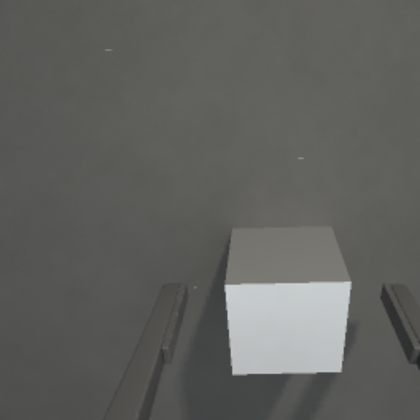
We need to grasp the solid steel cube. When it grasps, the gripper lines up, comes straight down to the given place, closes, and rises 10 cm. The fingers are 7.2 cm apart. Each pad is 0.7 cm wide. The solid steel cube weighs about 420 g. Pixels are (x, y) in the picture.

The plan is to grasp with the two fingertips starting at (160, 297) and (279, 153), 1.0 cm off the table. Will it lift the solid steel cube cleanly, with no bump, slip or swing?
No.
